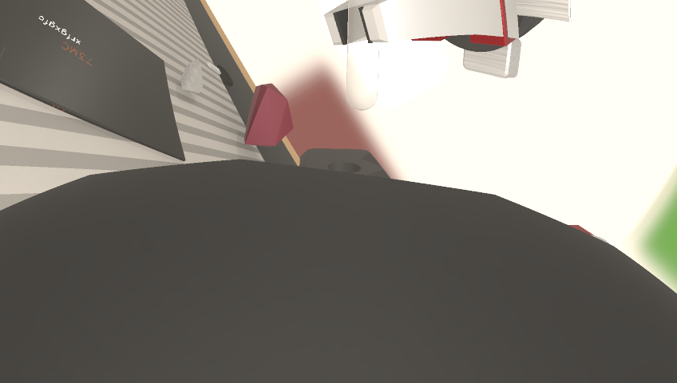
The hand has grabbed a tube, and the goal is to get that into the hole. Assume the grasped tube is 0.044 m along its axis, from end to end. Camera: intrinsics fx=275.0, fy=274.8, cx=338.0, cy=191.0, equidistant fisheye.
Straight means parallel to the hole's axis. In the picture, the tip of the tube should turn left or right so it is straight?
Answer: left
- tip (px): (361, 110)
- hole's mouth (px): (344, 167)
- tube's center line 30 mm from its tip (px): (364, 15)
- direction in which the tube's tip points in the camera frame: [-0.02, 0.92, 0.40]
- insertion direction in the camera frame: [-0.05, 0.91, 0.40]
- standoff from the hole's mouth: 18.5 mm
